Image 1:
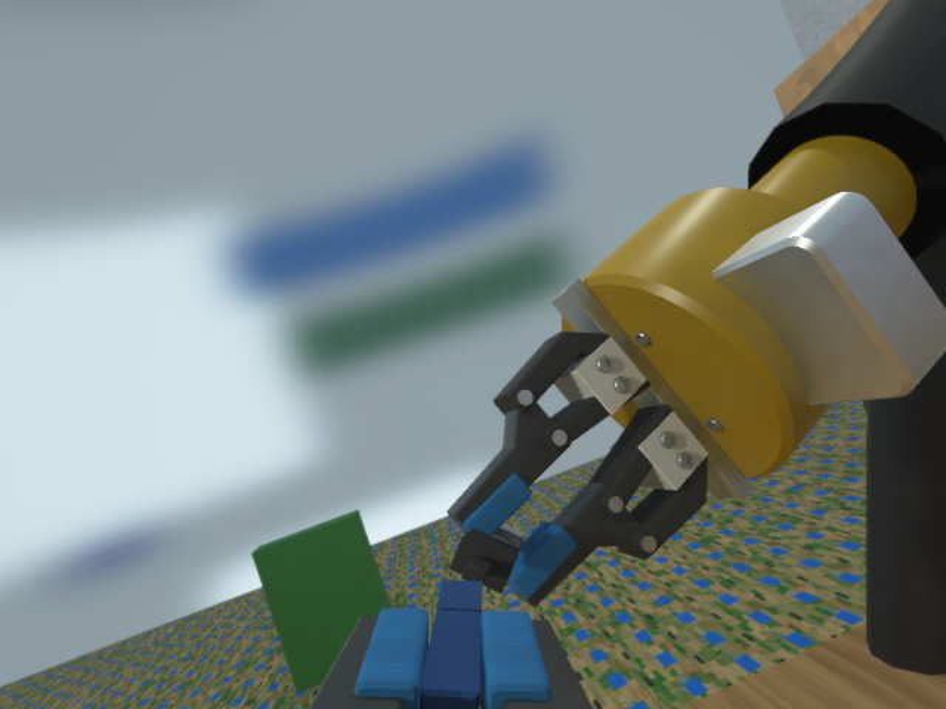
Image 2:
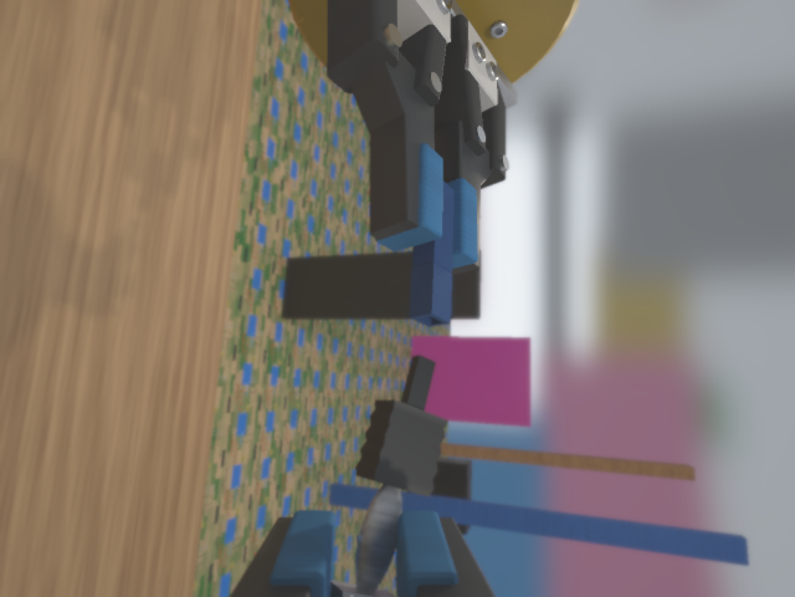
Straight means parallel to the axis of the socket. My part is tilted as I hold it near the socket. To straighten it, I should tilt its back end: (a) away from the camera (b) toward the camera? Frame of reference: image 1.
b
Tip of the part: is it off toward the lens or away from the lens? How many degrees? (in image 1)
Toward the lens, 7°
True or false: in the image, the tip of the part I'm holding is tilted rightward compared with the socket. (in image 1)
False
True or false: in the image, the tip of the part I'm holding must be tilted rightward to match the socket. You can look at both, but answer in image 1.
True
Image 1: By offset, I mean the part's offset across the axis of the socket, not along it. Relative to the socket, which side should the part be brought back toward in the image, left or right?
Left
